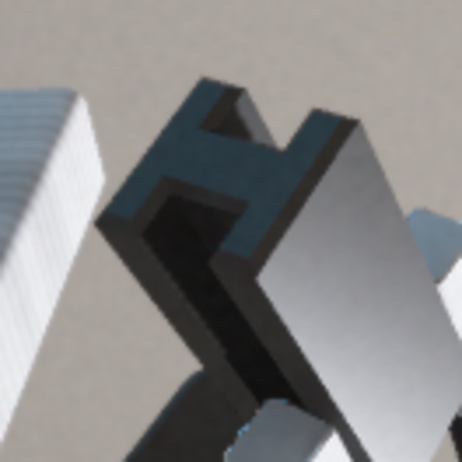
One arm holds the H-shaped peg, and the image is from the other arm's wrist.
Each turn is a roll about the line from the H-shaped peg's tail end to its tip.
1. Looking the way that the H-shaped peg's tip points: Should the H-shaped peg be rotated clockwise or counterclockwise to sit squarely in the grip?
Counterclockwise
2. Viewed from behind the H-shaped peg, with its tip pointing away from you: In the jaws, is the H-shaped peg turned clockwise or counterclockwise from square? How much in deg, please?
Clockwise, 4°
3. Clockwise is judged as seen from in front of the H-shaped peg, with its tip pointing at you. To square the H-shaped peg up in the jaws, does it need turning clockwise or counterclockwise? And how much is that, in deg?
Clockwise, 4°
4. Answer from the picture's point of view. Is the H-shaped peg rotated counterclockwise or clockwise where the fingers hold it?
Counterclockwise
